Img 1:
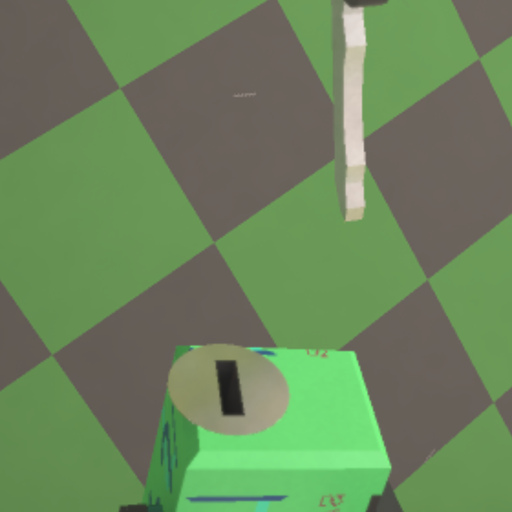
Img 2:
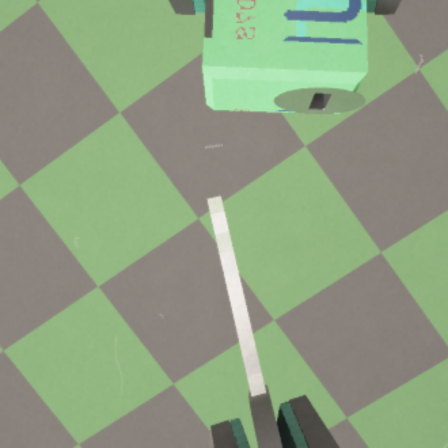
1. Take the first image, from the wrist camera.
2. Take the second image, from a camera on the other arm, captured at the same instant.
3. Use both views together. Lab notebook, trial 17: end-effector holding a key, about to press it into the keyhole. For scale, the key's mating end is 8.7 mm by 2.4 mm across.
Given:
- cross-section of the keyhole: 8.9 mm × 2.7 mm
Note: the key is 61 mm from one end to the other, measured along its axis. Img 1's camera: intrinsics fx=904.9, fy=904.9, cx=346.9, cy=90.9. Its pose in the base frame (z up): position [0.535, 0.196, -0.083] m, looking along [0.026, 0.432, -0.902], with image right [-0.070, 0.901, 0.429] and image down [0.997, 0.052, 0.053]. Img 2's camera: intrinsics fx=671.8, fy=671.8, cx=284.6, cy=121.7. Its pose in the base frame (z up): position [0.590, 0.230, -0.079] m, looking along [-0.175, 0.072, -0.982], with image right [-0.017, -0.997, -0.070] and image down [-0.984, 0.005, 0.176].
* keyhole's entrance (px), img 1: (229, 387)
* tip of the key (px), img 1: (351, 215)
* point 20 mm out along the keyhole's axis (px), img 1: (264, 251)
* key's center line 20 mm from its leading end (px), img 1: (349, 85)
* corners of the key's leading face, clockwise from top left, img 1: (340, 211), (357, 208), (362, 219), (344, 221)
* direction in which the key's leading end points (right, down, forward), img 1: [0.01, 0.89, 0.46]
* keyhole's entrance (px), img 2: (319, 101)
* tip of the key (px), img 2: (214, 198)
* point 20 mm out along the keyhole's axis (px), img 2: (319, 228)
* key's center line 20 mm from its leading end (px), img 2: (240, 310)
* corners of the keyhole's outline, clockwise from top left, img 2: (314, 92), (332, 93), (324, 109), (308, 108)
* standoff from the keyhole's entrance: 1.30 cm
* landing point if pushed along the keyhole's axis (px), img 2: (217, 128)
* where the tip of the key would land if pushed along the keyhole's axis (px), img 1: (328, 289)
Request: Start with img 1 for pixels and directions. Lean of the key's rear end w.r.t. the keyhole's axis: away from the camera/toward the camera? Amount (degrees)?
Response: toward, 5°
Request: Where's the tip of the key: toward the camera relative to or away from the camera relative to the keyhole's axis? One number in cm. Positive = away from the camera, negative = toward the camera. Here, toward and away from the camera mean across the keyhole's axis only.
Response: 2.37
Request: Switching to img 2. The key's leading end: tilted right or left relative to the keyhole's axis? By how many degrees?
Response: left, 15°
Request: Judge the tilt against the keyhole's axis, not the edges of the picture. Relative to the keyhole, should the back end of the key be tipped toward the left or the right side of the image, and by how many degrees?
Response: Toward the left side, 15 degrees
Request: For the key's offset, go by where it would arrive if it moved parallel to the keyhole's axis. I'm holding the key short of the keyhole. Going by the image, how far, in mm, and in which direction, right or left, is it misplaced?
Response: 17.3 mm, left
